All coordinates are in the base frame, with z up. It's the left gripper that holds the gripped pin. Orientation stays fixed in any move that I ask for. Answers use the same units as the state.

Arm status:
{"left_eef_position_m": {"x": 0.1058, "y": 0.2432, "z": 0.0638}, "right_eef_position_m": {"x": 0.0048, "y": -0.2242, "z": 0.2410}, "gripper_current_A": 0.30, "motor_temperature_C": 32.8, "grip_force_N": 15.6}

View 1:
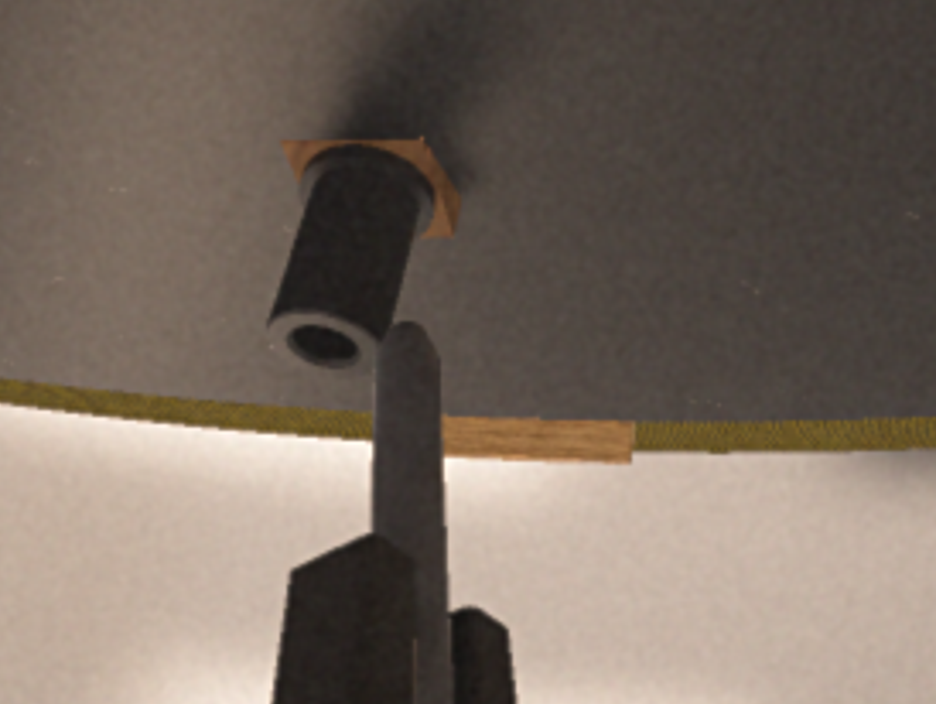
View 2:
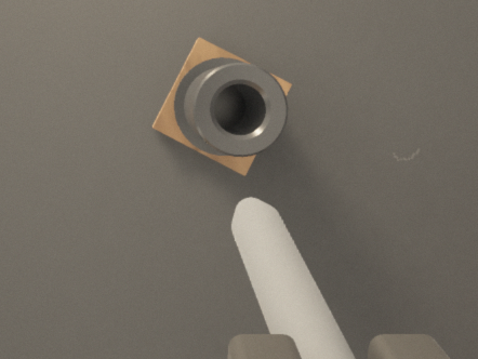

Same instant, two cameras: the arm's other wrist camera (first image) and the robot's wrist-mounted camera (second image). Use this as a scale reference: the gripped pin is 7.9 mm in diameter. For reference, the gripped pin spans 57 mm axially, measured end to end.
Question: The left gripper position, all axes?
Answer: {"x": 0.1058, "y": 0.2432, "z": 0.0638}
